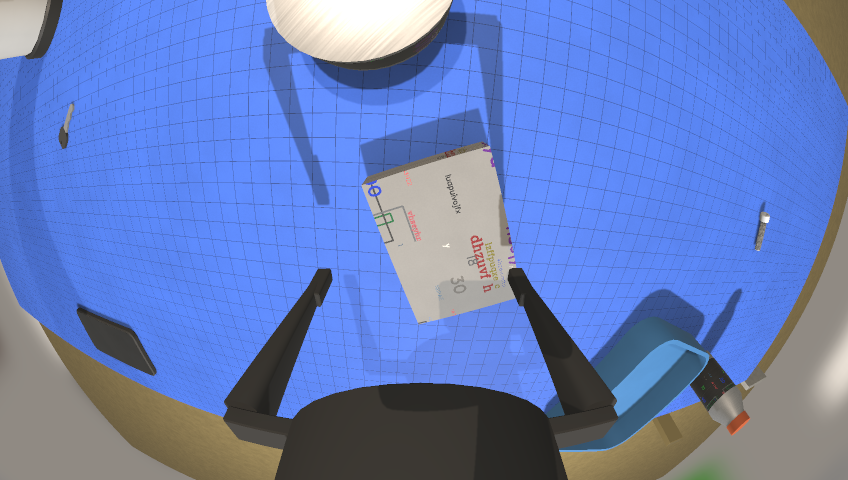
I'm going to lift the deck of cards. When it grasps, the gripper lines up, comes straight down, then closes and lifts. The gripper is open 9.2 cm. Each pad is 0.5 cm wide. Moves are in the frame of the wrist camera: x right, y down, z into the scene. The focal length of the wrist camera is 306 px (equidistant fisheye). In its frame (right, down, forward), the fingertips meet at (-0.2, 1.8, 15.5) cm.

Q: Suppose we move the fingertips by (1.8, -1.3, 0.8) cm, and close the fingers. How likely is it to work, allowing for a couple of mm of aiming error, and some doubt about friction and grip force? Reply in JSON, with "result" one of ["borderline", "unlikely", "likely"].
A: {"result": "borderline"}

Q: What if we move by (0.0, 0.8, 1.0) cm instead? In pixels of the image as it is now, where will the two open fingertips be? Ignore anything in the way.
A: (337, 286) and (502, 286)

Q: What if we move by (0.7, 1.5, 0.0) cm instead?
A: (346, 302) and (520, 301)

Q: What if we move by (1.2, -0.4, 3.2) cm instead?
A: (365, 262) and (512, 262)

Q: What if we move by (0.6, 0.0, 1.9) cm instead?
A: (350, 271) and (508, 270)

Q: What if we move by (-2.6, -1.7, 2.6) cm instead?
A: (304, 241) and (453, 241)

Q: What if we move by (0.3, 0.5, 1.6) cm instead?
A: (345, 279) and (505, 279)

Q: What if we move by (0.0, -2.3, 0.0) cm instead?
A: (331, 230) and (508, 230)
